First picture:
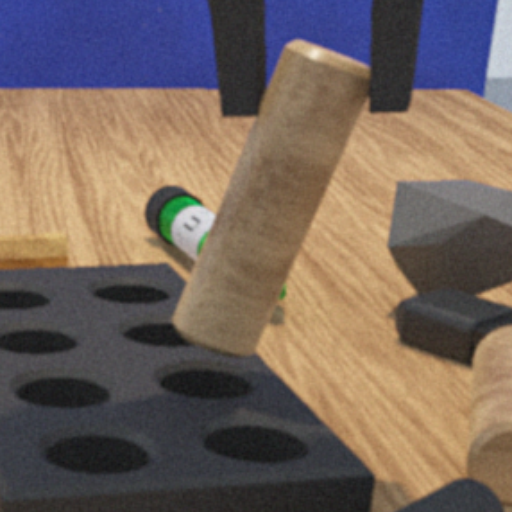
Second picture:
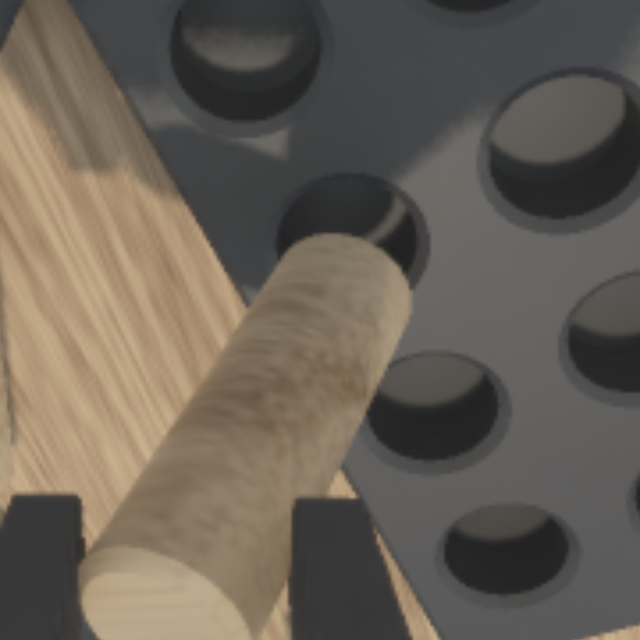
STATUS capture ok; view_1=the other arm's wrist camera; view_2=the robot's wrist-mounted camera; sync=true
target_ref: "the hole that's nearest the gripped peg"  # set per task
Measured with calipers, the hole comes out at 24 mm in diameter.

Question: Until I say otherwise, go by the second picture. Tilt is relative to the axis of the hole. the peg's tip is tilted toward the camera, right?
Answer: yes
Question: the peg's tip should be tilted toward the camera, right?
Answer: no
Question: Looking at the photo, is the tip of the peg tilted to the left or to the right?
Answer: To the right.
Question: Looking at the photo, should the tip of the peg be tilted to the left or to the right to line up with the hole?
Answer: To the left.
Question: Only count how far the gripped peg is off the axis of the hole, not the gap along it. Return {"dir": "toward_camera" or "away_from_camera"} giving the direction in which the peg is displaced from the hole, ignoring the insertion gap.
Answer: {"dir": "away_from_camera"}
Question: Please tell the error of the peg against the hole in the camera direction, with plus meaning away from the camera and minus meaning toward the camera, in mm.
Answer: +2 mm
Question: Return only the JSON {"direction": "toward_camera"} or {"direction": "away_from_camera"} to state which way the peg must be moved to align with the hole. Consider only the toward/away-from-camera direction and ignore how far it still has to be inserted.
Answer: {"direction": "toward_camera"}
